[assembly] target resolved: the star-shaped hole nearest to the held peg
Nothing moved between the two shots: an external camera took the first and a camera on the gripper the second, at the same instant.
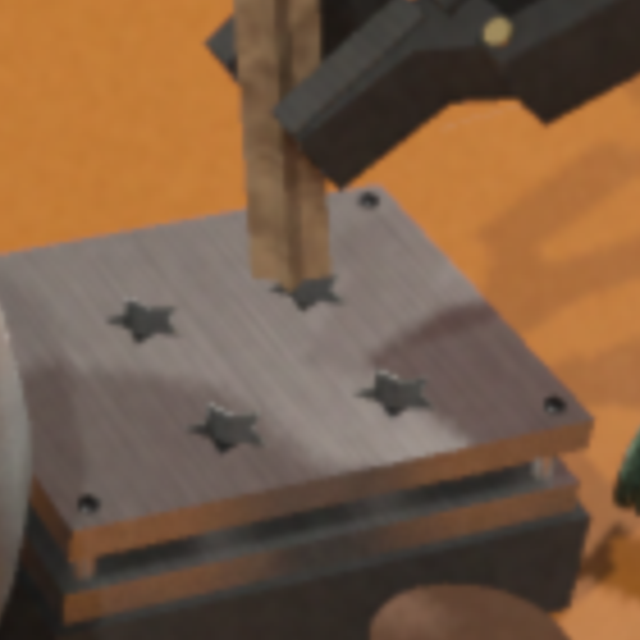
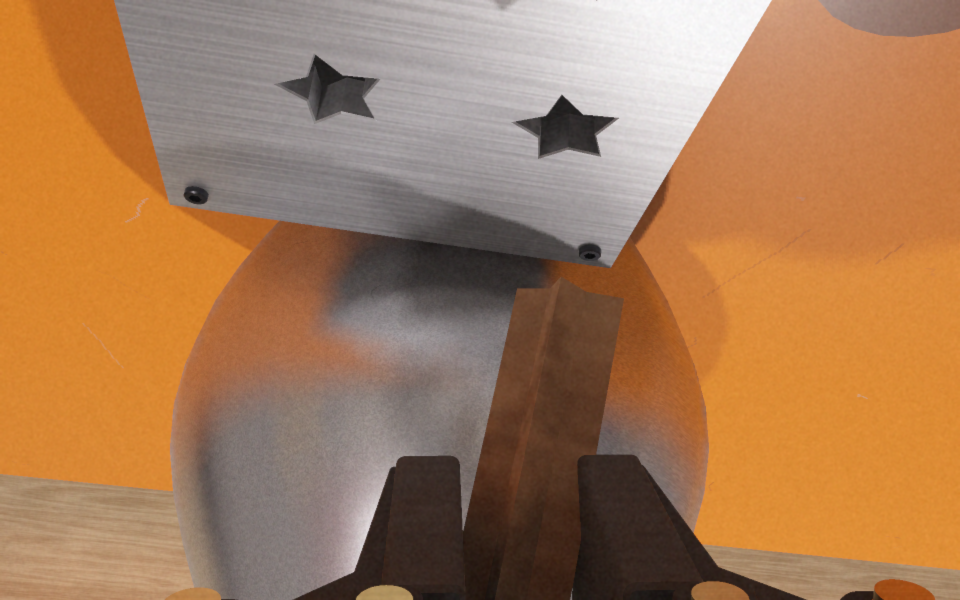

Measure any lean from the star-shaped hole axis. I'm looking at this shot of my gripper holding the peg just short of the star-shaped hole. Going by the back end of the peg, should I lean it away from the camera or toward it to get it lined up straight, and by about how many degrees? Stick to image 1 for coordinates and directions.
Toward the camera, 2°
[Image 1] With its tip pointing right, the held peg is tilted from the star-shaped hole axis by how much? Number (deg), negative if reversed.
10
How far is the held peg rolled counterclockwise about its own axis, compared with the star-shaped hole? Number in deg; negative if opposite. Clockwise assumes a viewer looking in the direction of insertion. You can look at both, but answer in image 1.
7
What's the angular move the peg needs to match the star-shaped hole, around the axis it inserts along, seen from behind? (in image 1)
7 degrees clockwise
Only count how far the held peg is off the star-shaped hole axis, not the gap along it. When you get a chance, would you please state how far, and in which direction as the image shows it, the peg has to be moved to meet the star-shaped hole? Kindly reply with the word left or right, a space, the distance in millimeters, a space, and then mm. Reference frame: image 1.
left 7.0 mm
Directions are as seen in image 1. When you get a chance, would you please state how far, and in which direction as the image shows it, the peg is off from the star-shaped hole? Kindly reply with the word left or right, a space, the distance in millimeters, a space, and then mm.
right 7.0 mm
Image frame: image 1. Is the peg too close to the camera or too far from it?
Too far
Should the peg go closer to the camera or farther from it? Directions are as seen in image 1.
Closer
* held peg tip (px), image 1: (291, 270)
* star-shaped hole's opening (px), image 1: (228, 428)
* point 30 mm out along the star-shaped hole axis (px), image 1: (247, 293)
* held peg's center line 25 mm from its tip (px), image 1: (284, 145)
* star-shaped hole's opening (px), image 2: (566, 131)
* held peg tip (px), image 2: (573, 300)
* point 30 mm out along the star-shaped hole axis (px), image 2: (559, 306)
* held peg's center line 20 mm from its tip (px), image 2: (542, 451)
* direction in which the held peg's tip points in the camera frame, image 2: [0.22, -0.92, 0.34]
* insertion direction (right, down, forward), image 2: [0.07, -0.89, 0.45]
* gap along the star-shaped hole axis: 33.1 mm
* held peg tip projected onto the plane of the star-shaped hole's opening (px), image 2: (579, 96)
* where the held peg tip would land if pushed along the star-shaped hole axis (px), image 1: (268, 420)
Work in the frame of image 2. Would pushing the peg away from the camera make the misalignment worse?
No
